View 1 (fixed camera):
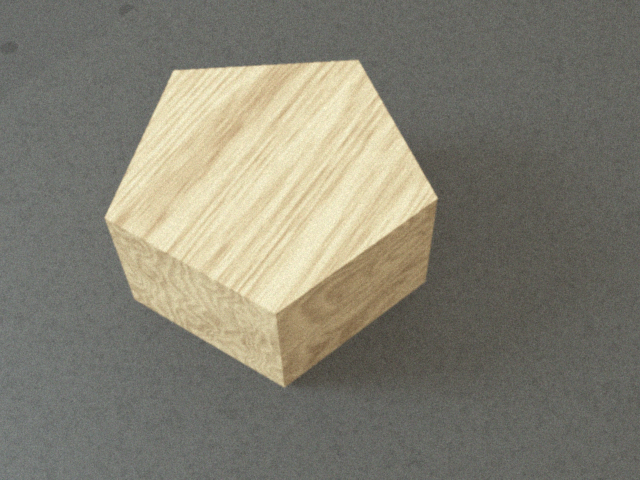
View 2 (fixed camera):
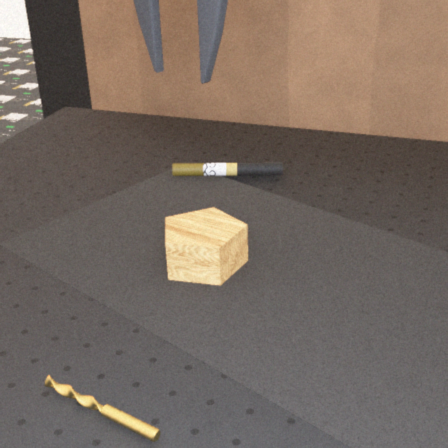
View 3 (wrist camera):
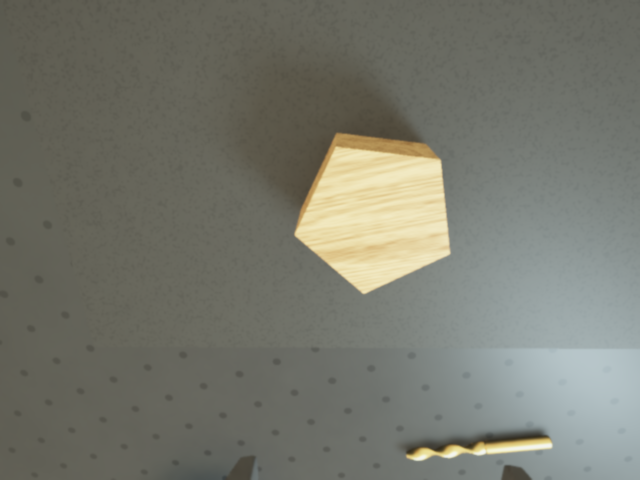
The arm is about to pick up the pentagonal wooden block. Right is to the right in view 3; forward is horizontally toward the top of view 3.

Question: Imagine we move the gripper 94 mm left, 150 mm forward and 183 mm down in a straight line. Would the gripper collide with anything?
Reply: No
